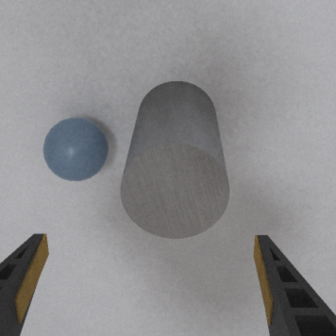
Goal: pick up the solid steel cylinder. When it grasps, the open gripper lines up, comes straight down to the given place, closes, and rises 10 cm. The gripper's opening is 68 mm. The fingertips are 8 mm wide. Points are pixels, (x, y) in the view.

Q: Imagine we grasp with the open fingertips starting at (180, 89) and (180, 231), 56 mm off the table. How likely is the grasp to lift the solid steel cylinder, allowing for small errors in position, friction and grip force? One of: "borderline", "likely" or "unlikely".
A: likely
